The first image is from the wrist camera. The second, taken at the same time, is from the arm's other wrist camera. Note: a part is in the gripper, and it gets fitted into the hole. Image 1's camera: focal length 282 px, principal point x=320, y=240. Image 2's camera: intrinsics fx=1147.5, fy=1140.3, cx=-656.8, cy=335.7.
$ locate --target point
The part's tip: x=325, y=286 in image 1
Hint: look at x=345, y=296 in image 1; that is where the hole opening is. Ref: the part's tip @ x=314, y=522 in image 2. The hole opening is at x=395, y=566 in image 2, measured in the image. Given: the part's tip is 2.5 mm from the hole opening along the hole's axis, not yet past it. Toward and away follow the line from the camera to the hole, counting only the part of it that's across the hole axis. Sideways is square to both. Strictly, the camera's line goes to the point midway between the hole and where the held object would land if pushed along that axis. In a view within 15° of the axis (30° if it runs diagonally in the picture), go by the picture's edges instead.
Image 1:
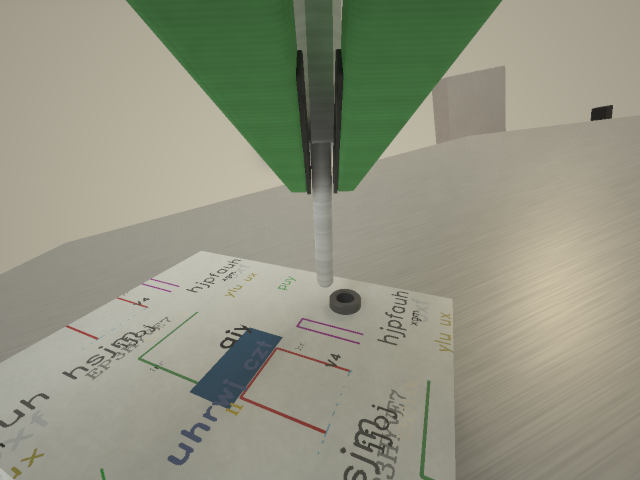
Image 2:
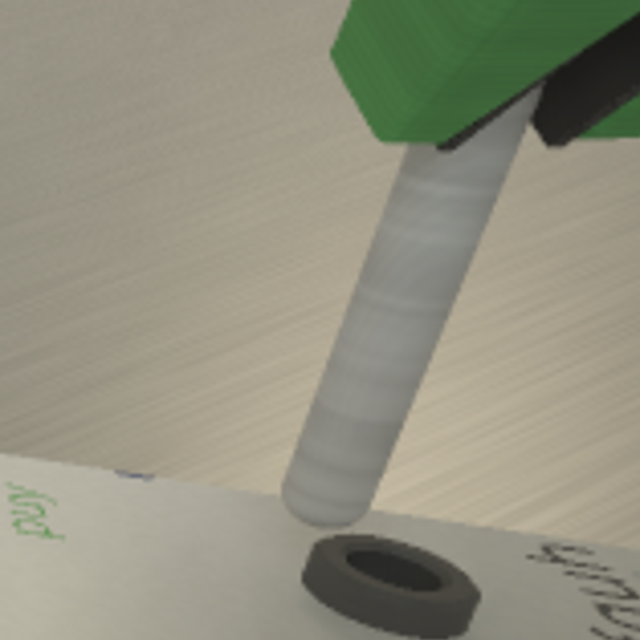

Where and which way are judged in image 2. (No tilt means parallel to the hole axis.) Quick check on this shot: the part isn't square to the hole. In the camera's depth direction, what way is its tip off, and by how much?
Away from the camera, 2°
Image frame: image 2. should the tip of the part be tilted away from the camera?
no
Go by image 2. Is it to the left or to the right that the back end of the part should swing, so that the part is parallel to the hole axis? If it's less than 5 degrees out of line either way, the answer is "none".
none
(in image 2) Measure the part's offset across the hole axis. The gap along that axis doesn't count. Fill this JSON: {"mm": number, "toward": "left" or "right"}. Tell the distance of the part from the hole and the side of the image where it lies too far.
{"mm": 4.1, "toward": "left"}
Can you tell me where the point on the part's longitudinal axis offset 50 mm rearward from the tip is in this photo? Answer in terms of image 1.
x=316, y=39
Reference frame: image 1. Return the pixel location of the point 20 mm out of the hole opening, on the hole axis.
x=346, y=219
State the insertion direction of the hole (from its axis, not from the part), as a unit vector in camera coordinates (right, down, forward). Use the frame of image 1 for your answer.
[0.03, 0.91, 0.40]
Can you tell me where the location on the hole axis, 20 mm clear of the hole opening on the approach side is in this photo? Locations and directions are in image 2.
x=524, y=253
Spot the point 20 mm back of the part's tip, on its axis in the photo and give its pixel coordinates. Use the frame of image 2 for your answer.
x=437, y=208
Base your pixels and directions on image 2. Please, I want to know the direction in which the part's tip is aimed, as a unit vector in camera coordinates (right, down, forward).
[0.04, 0.90, 0.43]
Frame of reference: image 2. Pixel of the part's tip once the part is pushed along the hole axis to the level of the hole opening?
x=301, y=556
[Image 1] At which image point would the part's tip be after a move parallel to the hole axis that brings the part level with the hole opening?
x=325, y=294
